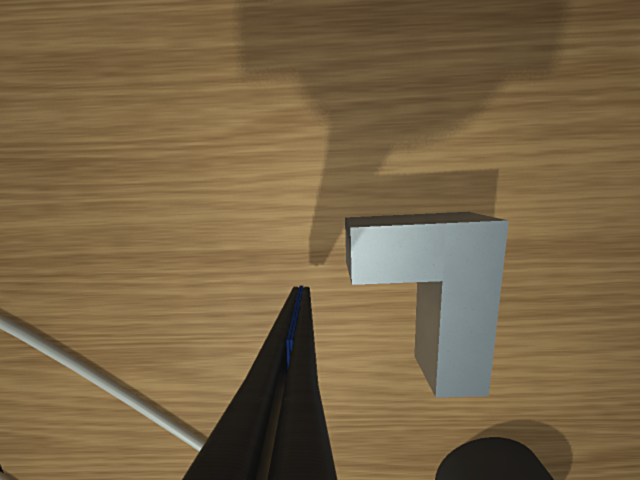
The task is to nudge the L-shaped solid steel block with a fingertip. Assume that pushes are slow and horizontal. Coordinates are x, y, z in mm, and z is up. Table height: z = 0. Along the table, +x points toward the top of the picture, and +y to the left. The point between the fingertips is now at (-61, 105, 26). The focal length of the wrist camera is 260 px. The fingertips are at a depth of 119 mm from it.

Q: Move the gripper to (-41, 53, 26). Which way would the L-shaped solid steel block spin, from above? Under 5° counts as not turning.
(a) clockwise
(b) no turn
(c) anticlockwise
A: a

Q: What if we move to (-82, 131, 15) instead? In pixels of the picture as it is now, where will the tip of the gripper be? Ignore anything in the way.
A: (255, 328)

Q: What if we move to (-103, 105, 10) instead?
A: (305, 358)

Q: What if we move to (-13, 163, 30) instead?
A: (156, 196)
